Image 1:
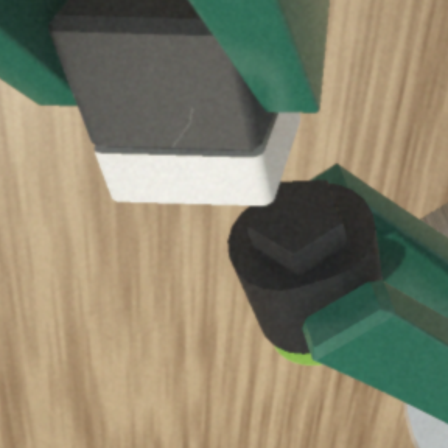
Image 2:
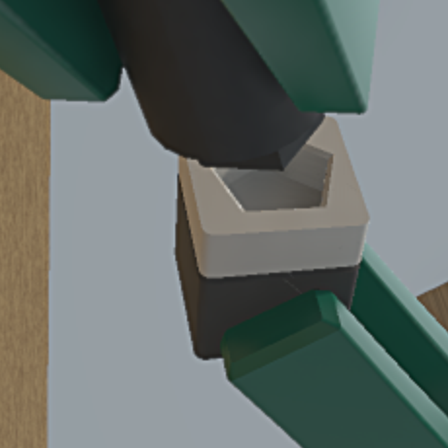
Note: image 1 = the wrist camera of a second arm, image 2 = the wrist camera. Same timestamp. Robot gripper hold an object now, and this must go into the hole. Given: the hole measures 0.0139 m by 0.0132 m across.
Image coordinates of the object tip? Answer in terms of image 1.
(295, 212)

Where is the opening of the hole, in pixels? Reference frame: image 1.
(211, 155)

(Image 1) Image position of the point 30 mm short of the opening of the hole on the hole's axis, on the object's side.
(252, 312)

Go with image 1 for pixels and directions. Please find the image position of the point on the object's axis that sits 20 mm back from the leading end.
(314, 277)

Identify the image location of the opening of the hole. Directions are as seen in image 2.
(274, 170)

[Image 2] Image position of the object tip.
(257, 132)

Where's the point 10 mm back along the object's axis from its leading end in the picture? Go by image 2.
(234, 56)

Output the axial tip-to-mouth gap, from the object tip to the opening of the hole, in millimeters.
13.4

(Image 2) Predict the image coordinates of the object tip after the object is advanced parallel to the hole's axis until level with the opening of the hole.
(247, 221)

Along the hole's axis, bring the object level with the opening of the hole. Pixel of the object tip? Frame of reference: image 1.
(281, 136)

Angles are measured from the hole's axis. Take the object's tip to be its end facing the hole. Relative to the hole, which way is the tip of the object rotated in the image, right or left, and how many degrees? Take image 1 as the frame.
Left, 4 degrees

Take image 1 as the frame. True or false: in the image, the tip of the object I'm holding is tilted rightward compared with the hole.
False

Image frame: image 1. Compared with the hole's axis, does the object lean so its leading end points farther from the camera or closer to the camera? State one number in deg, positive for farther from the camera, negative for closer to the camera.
-16

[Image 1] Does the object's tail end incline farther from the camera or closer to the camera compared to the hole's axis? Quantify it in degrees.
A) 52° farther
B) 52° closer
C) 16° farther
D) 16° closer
C

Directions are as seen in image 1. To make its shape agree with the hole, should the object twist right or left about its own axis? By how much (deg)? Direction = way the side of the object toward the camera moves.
24° left

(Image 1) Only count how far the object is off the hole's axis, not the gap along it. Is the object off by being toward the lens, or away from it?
Away from the lens, 1.3 mm.

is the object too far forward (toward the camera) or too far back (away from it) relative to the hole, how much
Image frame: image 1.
too far back, 1.3 mm

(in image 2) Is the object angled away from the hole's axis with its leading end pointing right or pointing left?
right
